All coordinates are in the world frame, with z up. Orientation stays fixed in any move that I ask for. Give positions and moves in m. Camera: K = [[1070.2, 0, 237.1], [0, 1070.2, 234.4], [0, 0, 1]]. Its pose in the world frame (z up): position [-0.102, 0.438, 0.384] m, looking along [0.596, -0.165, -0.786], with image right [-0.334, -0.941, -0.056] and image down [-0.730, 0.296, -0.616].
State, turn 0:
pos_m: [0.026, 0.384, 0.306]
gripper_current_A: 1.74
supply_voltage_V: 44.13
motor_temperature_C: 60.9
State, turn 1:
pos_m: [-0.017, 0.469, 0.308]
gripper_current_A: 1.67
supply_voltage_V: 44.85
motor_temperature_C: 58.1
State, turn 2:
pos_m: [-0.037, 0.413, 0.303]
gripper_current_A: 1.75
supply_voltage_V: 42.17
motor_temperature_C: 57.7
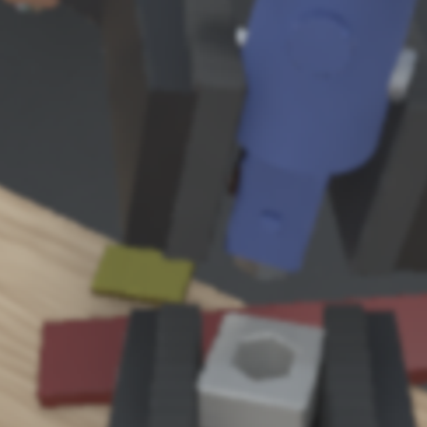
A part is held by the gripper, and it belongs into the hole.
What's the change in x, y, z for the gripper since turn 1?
[-0.020, -0.056, -0.005]

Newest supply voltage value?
42.17 V
